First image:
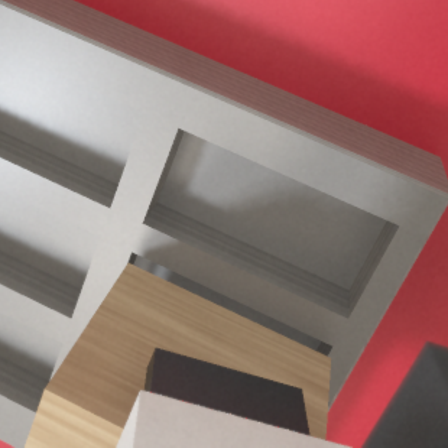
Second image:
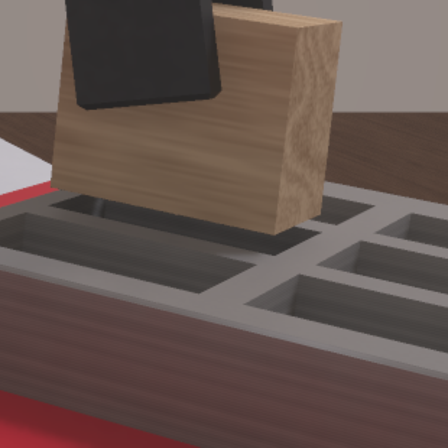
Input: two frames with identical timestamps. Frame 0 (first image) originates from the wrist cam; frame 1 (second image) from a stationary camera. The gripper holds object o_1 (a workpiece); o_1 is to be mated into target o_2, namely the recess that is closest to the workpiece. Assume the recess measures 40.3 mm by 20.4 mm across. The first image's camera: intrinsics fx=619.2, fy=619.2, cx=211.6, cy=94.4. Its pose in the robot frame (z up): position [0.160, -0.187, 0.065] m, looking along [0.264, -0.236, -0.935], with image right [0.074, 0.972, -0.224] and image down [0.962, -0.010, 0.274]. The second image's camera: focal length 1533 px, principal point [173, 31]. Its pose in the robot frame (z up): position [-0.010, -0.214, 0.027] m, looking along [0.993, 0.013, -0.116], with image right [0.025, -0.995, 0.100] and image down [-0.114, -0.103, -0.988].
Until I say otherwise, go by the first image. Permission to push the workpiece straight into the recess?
Yes. It's lined up and straight, so guide it straight in.
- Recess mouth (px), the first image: [211, 339]
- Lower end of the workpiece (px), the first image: [209, 349]
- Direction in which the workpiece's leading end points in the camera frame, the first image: [0.23, -0.28, 0.93]
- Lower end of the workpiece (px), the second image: [185, 201]
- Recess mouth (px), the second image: [185, 219]
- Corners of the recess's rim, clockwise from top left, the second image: [47, 205], [107, 186], [322, 232], [274, 256]
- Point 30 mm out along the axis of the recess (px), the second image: [203, 37]
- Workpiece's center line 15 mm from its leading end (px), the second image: [194, 110]
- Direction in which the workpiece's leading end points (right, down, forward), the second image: [-0.10, 0.99, 0.11]
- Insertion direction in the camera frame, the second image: [-0.10, 0.99, 0.12]
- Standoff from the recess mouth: 3 mm
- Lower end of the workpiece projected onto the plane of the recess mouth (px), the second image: [183, 218]
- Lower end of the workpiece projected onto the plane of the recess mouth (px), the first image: [212, 339]
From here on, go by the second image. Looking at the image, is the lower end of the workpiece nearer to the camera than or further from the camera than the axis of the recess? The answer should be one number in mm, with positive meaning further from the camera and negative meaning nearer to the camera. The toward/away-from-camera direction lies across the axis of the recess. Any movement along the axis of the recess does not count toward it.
0
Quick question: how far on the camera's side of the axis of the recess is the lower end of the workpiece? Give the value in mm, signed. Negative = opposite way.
0
